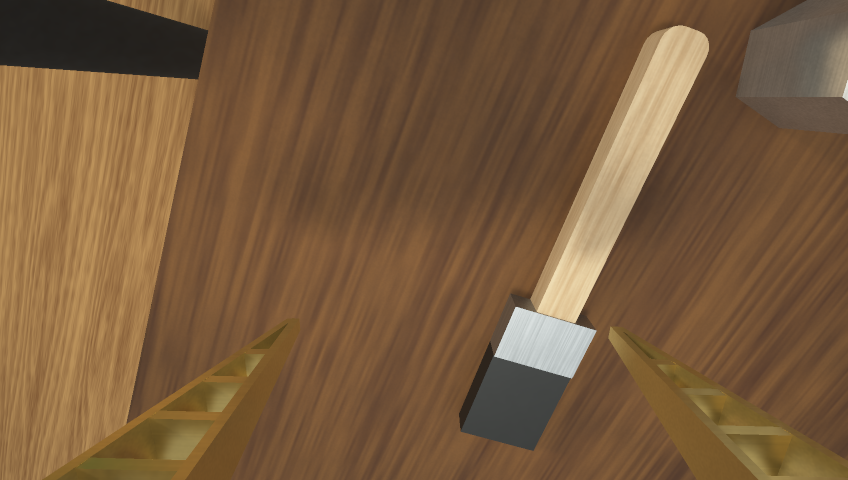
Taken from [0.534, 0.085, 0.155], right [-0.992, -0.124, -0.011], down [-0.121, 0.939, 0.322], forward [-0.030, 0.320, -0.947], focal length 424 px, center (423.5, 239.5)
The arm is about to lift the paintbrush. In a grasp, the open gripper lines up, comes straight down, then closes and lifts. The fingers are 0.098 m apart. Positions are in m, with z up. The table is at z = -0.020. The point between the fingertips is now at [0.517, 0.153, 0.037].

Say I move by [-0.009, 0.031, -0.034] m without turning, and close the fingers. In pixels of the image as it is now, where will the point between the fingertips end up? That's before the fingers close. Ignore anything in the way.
[461, 353]

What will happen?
The fingers miss it, and close on air.
